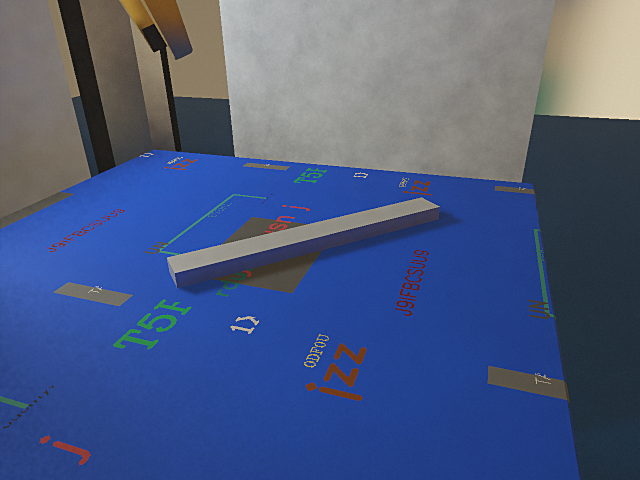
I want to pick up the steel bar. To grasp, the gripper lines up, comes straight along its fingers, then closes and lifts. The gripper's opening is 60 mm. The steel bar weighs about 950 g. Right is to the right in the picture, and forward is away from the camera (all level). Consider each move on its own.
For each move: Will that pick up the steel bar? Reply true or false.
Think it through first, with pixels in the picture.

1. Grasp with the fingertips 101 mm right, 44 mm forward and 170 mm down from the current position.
Open fingertips: [302, 223] and [333, 246]
Their height above the table: 9 mm
Way in: clear.
The fingers overlap it by 8 mm from their tips.
Width at the pads: 30 mm
Once gripped, the pads press on it head-on.
Weight: about 950 g
Center of mass: [316, 236]
The pads can hold that.
Answer: true

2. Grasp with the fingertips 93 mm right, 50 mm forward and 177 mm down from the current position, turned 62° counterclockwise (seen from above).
Open fingertips: [278, 239] and [339, 237]
Their height above the table: 2 mm
Way in: a finger hits the steel bar at [340, 231].
Answer: false
